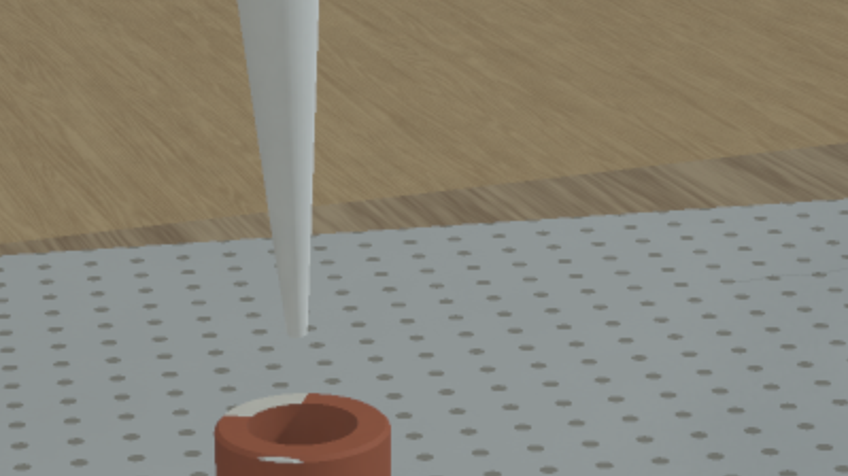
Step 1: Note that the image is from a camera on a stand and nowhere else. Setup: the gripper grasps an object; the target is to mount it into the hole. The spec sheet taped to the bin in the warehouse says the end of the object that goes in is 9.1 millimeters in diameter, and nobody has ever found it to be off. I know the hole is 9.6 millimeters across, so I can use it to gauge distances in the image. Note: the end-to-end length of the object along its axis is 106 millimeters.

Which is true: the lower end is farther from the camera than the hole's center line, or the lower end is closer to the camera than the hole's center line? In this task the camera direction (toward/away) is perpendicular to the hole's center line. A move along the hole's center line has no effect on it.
Farther
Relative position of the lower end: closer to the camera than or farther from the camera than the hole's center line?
Farther
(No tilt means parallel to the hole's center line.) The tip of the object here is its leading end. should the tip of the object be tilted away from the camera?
no
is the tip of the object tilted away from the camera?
yes
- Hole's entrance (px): [302, 423]
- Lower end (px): [297, 332]
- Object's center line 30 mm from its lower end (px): [279, 13]
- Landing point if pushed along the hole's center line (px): [298, 389]
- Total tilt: 10°
